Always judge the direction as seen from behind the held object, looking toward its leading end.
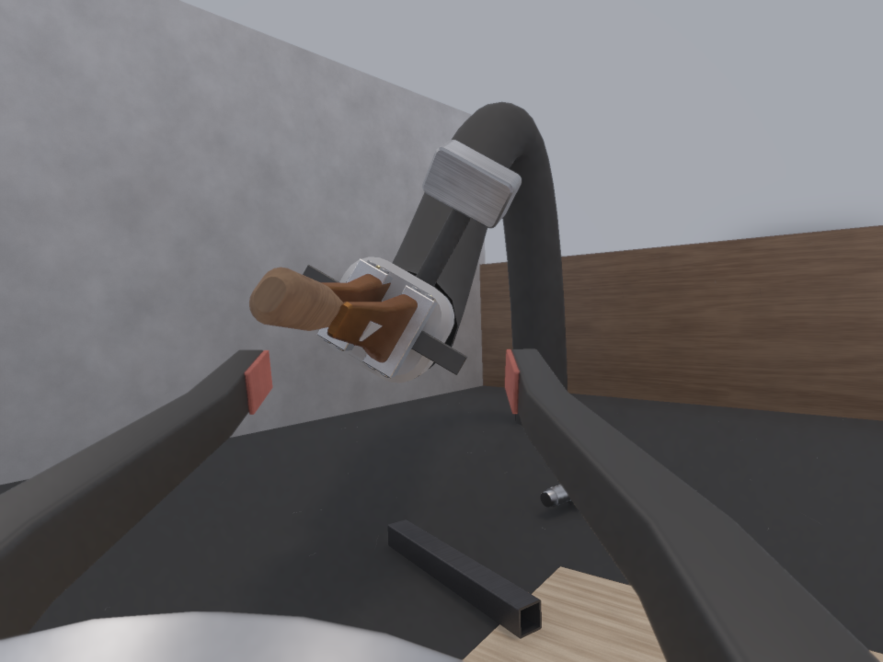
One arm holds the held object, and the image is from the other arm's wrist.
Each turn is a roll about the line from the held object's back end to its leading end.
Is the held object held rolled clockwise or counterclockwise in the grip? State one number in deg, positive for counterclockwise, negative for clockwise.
+6.0
